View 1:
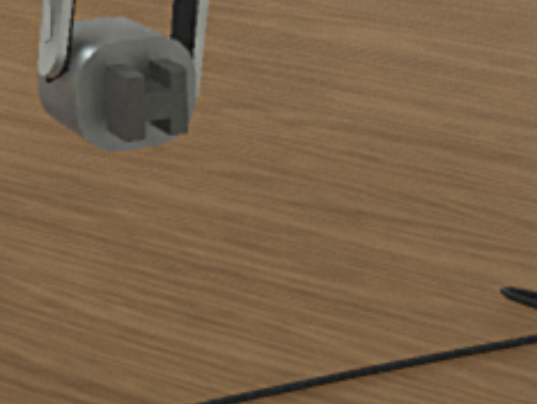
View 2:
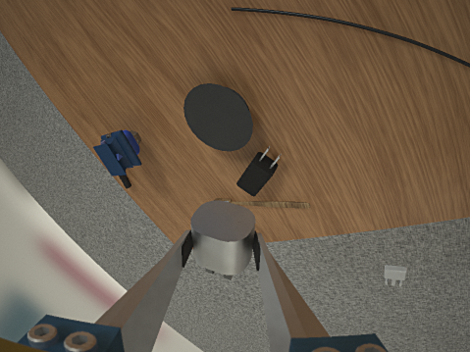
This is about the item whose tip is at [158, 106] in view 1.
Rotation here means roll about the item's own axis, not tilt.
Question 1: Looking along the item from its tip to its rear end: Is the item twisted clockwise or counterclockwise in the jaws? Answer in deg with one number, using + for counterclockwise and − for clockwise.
21

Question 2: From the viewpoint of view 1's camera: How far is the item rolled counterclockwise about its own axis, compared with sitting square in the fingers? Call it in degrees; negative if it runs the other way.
21

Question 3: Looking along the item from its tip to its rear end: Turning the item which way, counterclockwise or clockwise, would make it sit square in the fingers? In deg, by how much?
clockwise, 21°
